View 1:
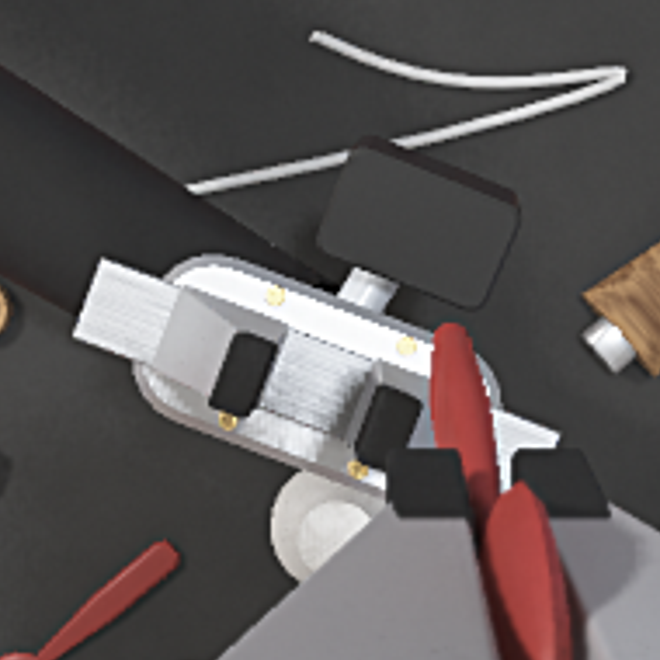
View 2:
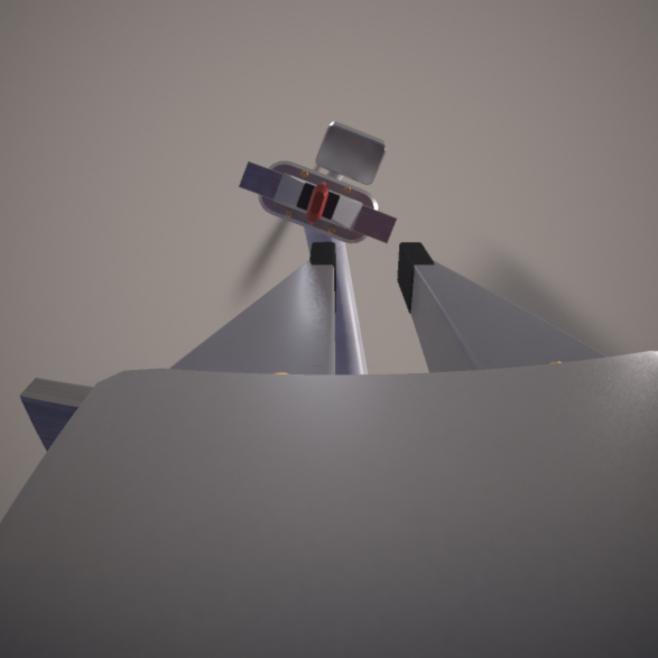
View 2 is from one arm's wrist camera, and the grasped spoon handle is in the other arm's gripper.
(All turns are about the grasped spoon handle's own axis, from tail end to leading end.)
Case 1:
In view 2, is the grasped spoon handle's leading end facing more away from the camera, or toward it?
toward

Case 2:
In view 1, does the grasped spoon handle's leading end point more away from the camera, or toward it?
away

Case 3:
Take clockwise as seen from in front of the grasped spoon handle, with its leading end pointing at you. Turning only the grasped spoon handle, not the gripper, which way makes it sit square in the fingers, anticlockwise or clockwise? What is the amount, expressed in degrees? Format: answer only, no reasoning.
4° clockwise
